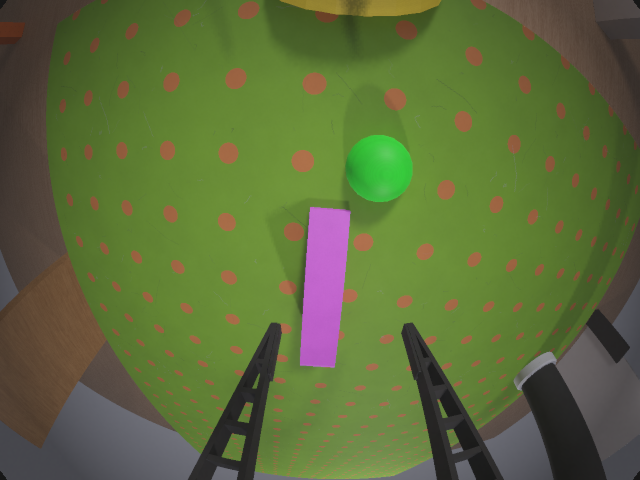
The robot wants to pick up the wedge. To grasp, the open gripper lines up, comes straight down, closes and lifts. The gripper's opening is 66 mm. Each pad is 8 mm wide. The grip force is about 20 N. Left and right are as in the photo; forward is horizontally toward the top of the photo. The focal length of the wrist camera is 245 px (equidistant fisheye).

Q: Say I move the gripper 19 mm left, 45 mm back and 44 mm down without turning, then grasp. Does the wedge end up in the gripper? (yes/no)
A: yes
